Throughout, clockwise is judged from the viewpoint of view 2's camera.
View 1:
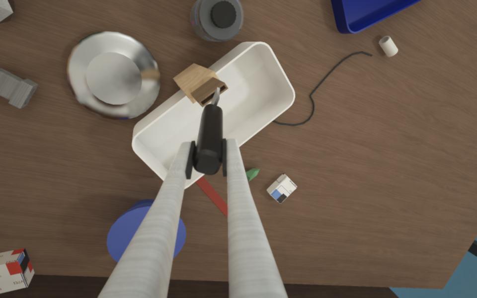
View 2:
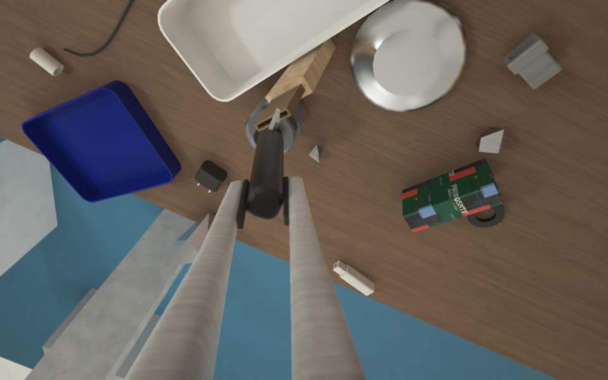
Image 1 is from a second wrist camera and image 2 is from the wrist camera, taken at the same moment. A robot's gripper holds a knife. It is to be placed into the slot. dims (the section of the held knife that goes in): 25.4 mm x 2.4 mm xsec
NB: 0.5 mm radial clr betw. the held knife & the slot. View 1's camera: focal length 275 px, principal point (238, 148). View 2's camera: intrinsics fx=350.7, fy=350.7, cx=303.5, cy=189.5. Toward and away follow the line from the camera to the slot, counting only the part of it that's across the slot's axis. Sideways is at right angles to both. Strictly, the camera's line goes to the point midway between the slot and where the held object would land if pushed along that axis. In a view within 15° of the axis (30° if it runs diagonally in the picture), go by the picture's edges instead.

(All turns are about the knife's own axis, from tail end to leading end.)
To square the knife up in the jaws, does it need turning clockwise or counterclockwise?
Counterclockwise
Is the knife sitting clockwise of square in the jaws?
Yes
